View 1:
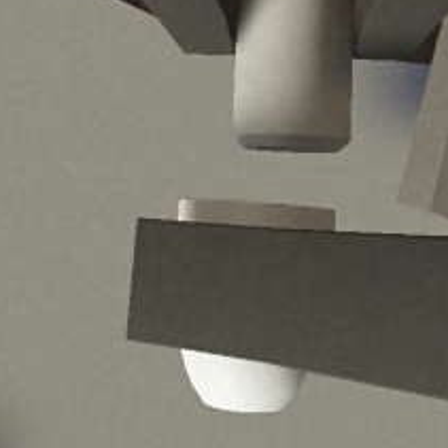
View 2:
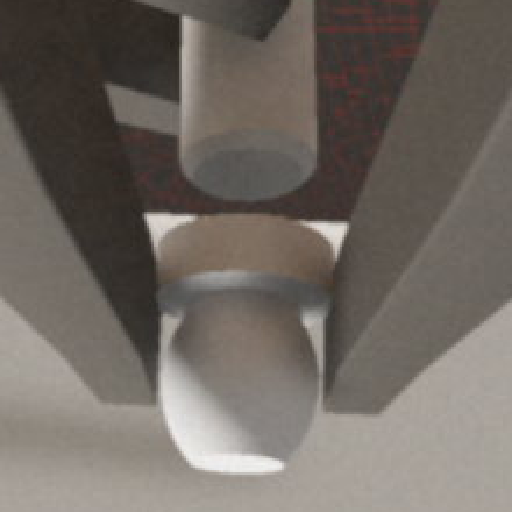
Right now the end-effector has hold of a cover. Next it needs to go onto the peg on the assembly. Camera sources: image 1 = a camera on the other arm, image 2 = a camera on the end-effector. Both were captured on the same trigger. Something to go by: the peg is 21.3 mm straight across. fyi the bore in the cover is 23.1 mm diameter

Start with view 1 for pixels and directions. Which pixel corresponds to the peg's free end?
(290, 149)

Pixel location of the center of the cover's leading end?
(257, 204)

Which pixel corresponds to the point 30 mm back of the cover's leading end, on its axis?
(245, 376)

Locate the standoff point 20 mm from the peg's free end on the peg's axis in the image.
(287, 262)

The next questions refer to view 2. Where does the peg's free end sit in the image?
(248, 176)

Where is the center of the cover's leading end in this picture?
(245, 250)

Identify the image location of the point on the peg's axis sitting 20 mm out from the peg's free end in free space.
(249, 295)

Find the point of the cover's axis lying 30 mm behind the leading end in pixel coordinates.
(238, 434)

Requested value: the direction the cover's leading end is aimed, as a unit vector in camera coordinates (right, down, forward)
[0.05, -0.97, 0.25]

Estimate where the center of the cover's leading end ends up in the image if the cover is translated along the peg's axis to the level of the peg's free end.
(245, 193)

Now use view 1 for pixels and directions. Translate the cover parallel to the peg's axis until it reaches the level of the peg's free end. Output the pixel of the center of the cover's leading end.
(259, 149)

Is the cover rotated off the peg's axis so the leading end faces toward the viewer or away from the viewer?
Away

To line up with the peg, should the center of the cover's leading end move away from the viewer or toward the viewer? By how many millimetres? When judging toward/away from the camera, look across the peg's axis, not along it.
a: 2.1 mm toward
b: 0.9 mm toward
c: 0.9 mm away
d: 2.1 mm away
a

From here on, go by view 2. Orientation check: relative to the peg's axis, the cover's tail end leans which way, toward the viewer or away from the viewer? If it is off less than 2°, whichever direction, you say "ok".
ok

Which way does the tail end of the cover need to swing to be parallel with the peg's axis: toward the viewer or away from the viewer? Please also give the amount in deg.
Toward, 1°
